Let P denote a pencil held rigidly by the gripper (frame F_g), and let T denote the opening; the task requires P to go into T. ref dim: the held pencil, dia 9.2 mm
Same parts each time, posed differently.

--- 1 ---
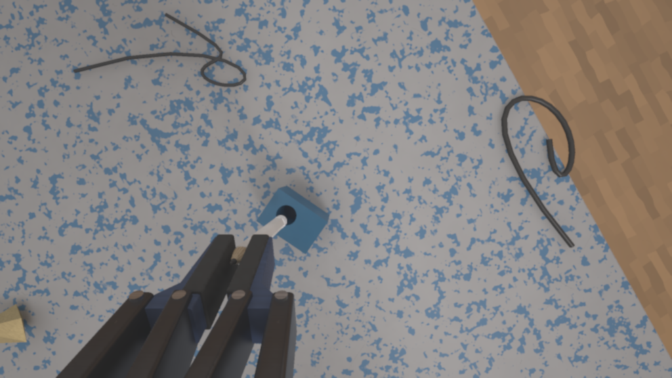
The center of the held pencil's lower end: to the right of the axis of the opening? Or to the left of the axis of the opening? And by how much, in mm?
0.5 mm left
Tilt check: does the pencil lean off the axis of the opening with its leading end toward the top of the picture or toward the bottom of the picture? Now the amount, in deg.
0.1° up
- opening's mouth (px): (286, 215)
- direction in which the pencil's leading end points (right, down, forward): [0.00, -0.07, 1.00]
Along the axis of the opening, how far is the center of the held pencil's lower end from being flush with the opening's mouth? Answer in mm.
Hard to tell from nearly end-on: roughly 0 to 25 mm. A look from the side would settle it.

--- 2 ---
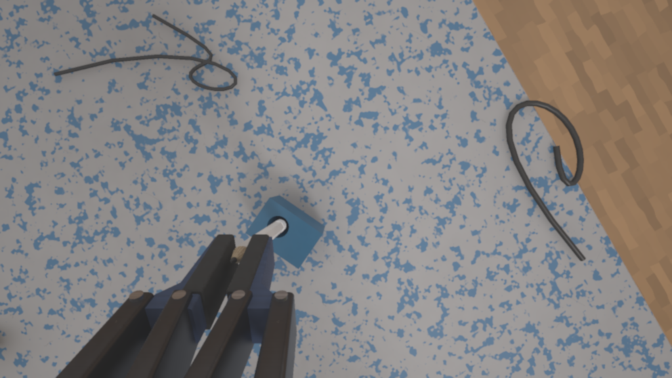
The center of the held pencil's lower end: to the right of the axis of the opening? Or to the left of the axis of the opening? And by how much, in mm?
2.1 mm right
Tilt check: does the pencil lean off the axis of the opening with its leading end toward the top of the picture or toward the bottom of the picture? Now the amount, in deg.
0.0°
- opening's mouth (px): (277, 226)
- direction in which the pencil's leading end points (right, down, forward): [-0.01, -0.03, 1.00]
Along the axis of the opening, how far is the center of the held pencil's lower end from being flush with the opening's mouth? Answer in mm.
Hard to tell from nearly end-on: roughly 0 to 4 mm. A look from the side would settle it.

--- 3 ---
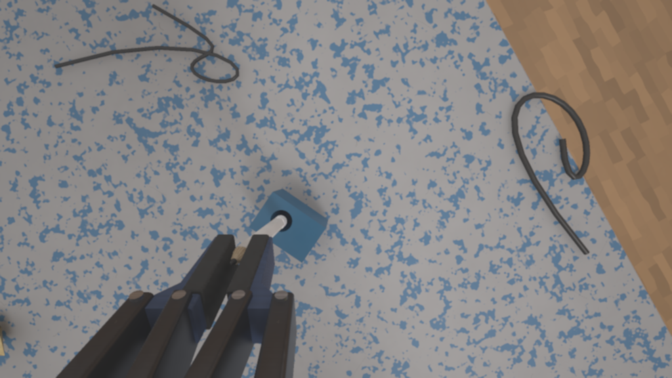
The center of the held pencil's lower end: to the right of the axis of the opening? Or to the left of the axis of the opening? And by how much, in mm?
0.0 mm
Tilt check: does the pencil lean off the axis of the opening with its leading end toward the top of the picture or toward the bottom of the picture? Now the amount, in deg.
0.0°
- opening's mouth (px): (281, 220)
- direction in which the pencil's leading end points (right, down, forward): [0.00, -0.07, 1.00]
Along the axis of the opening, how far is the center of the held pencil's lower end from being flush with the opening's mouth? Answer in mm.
Hard to tell from nearly end-on: roughly 0 to 5 mm. A look from the side would settle it.

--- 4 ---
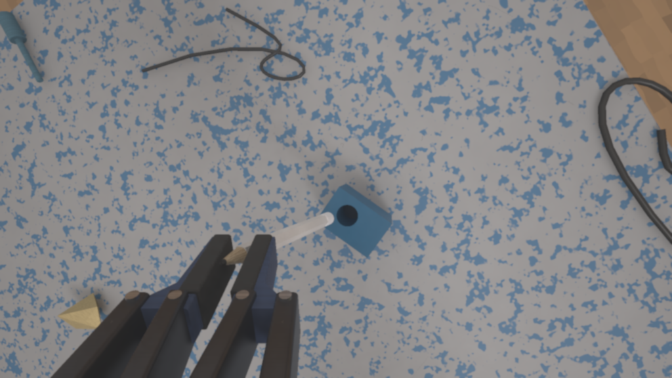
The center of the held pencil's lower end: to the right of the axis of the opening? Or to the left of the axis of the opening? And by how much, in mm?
12.5 mm left
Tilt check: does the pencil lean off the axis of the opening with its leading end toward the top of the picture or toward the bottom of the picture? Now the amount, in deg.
1.3° up
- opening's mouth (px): (347, 215)
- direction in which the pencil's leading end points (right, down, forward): [0.37, -0.10, 0.93]
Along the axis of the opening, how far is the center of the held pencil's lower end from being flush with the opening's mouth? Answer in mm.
Hard to tell from nearly end-on: roughly 0 to 15 mm. A look from the side would settle it.

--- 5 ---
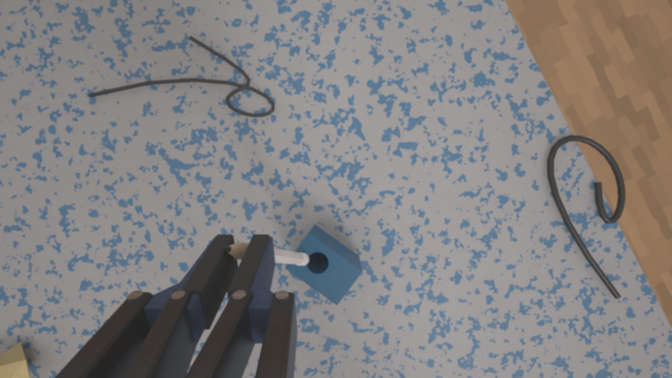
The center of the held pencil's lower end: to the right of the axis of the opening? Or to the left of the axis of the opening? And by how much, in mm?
11.2 mm left
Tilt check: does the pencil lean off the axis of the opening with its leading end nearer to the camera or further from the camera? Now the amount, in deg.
13.7° further
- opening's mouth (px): (317, 263)
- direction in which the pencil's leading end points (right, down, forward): [0.18, 0.23, 0.96]
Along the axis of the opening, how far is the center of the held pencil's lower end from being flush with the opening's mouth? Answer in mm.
Hard to tell at this size: roughly 0 to 6 mm. A closer look would settle it.

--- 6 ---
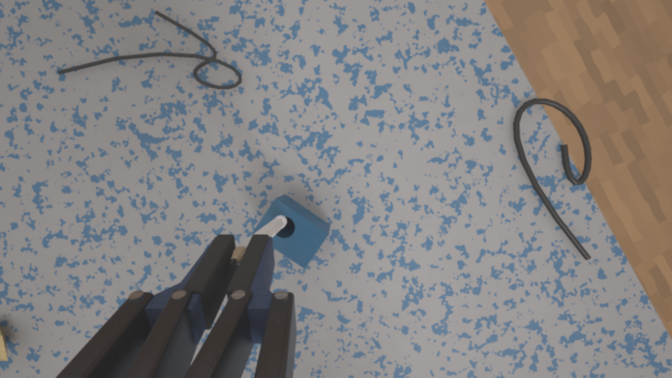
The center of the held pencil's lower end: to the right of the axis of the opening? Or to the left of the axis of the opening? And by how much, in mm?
2.0 mm left
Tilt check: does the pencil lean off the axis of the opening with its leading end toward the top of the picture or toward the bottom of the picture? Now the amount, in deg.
0.0°
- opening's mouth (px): (284, 227)
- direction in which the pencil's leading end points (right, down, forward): [0.00, -0.07, 1.00]
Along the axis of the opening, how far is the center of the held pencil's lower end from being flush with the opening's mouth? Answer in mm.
Hard to tell from nearly end-on: roughly 0 to 5 mm. A look from the side would settle it.

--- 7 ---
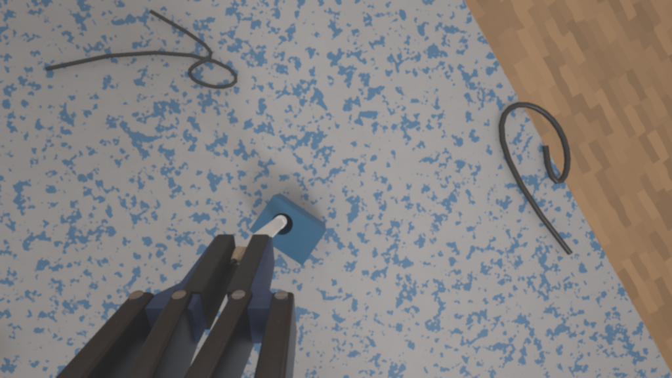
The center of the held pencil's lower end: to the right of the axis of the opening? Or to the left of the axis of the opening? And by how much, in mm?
0.3 mm left
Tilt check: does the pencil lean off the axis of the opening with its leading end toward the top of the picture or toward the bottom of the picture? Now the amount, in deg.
2.1° up
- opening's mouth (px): (281, 224)
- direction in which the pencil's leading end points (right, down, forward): [0.00, -0.07, 1.00]
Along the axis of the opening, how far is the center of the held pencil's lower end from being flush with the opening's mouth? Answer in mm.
Hard to tell from nearly end-on: roughly 0 to 6 mm. A look from the side would settle it.

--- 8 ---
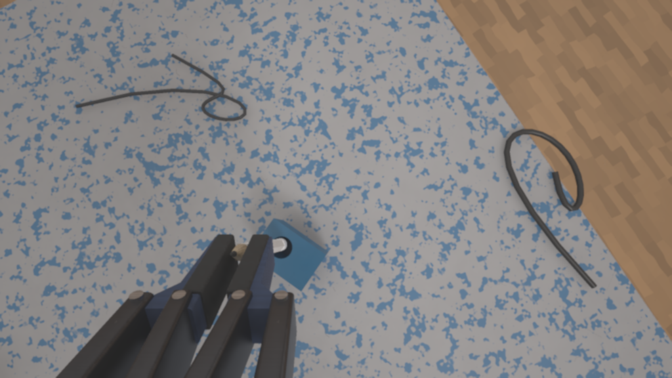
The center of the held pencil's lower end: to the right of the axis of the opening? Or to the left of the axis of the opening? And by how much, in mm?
0.1 mm left
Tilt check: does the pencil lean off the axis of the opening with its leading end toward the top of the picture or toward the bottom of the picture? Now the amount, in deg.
0.1° up
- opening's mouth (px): (281, 247)
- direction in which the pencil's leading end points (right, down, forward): [0.00, 0.12, 0.99]
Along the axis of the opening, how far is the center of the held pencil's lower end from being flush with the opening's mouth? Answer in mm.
Hard to tell from nearly end-on: roughly 0 to 4 mm. A look from the side would settle it.
